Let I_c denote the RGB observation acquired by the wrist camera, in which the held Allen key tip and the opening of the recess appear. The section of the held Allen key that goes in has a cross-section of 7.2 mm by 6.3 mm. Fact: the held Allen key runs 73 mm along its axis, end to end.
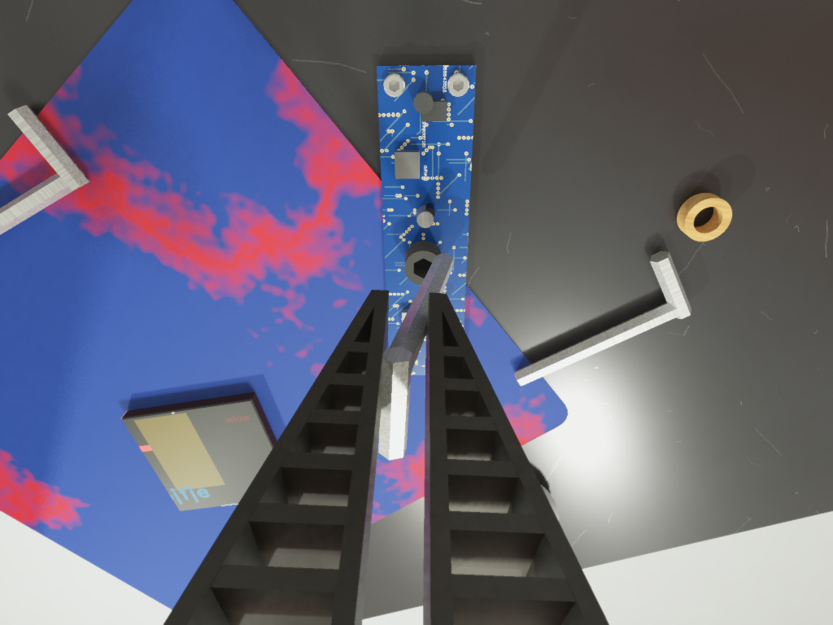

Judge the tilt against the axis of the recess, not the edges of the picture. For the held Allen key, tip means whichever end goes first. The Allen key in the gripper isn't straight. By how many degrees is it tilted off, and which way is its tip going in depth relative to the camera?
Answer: 4°, tip away from the camera
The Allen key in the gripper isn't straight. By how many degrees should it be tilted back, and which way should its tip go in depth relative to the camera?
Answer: 4°, tip toward the camera
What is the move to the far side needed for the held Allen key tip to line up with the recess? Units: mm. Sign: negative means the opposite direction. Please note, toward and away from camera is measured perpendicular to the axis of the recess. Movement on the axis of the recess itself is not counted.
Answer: +4.2
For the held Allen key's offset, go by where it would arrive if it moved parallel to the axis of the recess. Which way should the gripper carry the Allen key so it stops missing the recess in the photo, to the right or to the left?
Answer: It should carry it to the left.
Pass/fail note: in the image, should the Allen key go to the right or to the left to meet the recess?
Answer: To the left
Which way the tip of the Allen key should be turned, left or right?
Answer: It should be turned to the left.
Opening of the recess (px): (423, 268)
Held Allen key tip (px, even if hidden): (444, 261)
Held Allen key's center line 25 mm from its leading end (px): (431, 289)
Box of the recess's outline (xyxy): [413, 258, 433, 277]
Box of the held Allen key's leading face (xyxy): [436, 253, 452, 269]
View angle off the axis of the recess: 25°
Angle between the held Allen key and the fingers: 17°
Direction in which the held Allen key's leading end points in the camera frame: [0.20, -0.44, 0.88]
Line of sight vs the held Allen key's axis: 22°
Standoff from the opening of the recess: 3.7 mm
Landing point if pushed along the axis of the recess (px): (444, 257)
